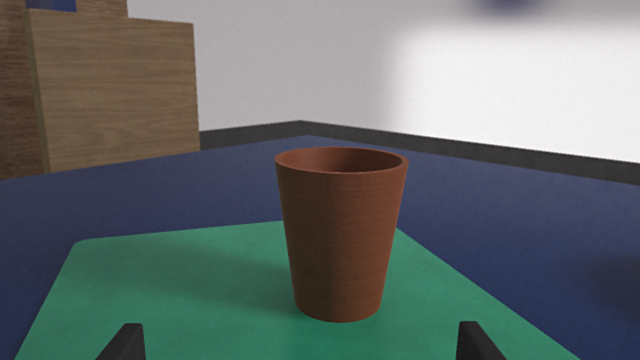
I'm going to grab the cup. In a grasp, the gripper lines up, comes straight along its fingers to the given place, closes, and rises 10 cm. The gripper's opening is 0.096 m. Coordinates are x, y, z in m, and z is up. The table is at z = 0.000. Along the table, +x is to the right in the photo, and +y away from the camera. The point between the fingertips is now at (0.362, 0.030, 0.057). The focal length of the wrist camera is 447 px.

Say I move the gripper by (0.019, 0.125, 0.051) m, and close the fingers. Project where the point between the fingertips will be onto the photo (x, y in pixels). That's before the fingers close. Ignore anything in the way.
(346, 130)

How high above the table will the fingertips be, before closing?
0.108 m

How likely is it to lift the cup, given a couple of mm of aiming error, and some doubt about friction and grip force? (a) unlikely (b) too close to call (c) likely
a

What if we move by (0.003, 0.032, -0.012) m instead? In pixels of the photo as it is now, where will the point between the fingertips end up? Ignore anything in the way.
(312, 326)

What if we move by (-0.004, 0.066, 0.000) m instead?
(298, 261)

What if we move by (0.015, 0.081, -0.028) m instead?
(338, 299)
